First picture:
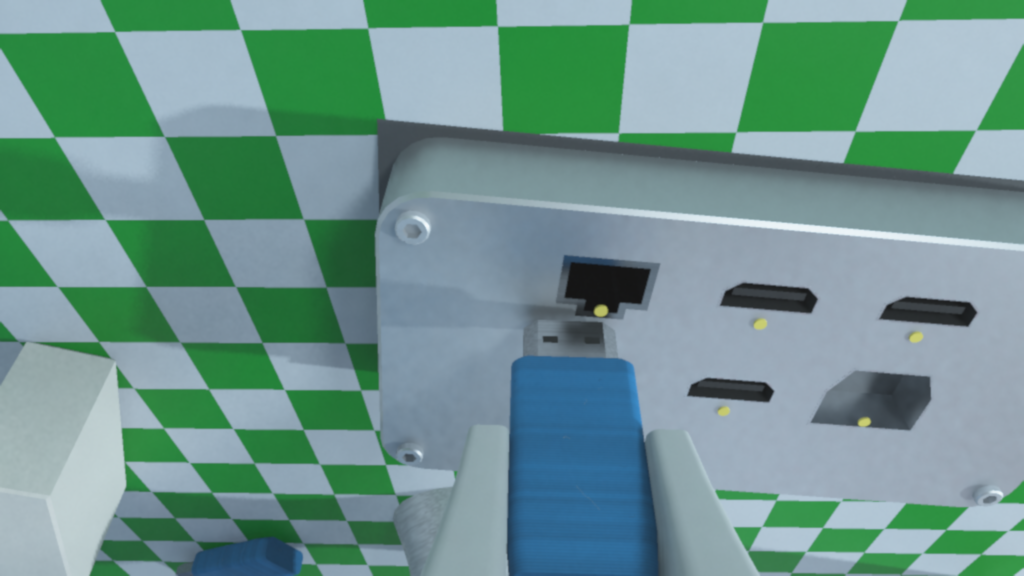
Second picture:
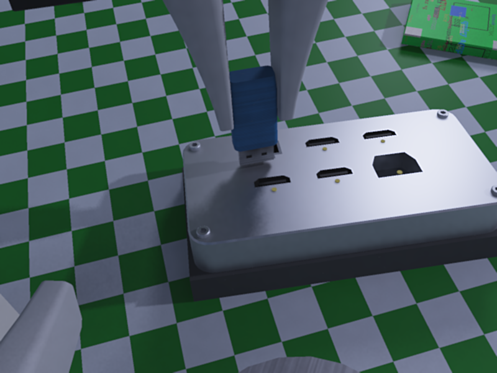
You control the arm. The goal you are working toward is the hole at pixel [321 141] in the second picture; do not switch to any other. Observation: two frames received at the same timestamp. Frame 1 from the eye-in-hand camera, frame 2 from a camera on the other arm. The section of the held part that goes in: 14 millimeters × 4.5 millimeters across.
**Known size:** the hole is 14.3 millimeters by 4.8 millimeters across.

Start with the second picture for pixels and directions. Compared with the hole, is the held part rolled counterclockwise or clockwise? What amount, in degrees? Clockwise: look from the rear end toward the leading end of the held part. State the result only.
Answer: 4° counterclockwise

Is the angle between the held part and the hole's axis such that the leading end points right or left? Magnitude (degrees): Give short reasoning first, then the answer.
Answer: Leading end at (255, 159)
30 mm back along its center line: (252, 99)
If it were straight, that would be at (252, 97)
The difference has a component of 0.6 px right
At about 2.71 px/mm, that's 0.6 / 2.71 = 0.2 mm
Its rear end leans asin(0.2 / 30) = 0° that way
Answer: 0°

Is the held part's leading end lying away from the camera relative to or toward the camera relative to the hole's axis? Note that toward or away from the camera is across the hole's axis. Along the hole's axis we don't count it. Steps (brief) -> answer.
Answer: The second picture: leading end at (255, 159), hole at (321, 141)
The first picture: leading end at (569, 330), hole at (770, 297)
Let g be the gap along the axis, d the offset away from the second picture's camera, and s the offset to the right in the second picture
s ≈ -27.4 mm
In the second picture it looks -8.2 mm out along the axis: 0.79 g + 0.61 d + 0.05 s = -8.2
In the first picture it looks -5.8 mm out along the axis: 0.68 g - 0.52 d + 0.52 s = -5.8
Solving: g = 1.9 mm, d = -13.7 mm
Answer: Toward

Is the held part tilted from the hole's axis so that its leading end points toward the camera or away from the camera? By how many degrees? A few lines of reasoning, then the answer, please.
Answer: If it were straight, the held part would be seen about 50° from end-on
It's seen about 47° from end-on
Its rear end leans 50 - 47 = 3° toward the camera, so its leading end points away from the camera
Answer: 3° away
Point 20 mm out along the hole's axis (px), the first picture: (811, 396)
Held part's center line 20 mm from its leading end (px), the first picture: (574, 436)
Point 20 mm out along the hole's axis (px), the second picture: (323, 102)
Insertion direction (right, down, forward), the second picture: [0.06, 0.73, 0.68]
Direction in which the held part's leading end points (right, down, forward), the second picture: [0.05, 0.70, 0.71]
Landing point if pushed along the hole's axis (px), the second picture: (256, 163)
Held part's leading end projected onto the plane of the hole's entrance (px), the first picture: (568, 321)

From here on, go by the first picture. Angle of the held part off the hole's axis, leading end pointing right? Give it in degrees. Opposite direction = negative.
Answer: 1

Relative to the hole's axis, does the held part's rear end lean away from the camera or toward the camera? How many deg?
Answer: 3° away

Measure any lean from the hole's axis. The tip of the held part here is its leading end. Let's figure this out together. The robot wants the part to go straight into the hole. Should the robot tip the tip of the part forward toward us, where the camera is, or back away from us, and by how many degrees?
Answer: Back away from us, 3 degrees.
